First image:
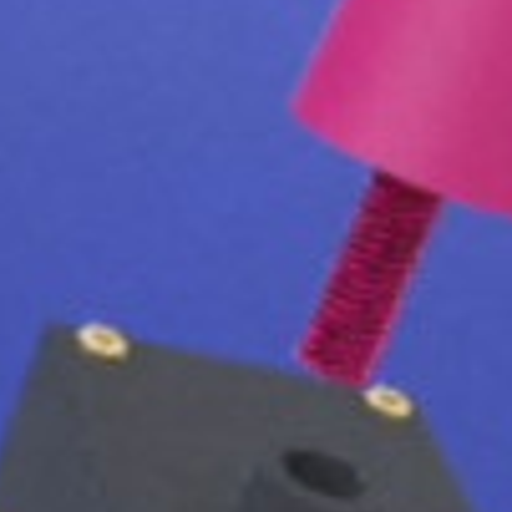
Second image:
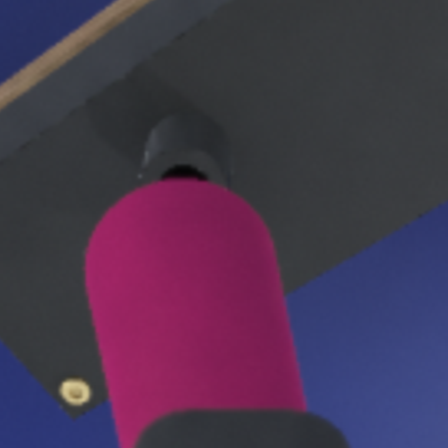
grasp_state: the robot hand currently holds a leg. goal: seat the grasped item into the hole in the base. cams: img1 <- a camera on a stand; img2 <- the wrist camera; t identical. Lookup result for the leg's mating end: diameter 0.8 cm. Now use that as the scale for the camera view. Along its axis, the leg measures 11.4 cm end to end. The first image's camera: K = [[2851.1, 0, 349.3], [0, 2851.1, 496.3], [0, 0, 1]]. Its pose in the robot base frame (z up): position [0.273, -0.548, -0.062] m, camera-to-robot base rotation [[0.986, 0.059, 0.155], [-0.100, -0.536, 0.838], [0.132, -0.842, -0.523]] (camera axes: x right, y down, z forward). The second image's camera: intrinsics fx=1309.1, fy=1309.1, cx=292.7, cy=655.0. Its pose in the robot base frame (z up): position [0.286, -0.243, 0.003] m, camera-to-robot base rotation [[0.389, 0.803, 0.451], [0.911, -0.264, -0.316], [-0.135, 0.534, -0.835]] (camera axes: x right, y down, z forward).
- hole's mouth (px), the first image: (323, 472)
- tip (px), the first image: (329, 368)
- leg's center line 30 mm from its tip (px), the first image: (448, 88)
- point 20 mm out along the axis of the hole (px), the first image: (396, 302)
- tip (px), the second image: (167, 203)
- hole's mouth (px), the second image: (184, 191)
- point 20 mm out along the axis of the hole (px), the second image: (175, 251)
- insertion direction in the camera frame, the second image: [0.00, -0.70, 0.72]
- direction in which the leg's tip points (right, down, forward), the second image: [-0.16, -0.68, 0.72]
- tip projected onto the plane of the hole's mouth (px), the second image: (172, 171)
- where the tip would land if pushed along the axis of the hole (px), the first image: (289, 464)
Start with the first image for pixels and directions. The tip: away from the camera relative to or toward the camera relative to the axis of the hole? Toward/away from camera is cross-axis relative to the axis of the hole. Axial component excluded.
toward
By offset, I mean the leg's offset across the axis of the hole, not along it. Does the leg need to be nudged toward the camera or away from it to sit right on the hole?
Away from it
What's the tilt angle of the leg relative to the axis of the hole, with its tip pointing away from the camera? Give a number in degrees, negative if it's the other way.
-9
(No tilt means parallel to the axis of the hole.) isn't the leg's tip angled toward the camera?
yes
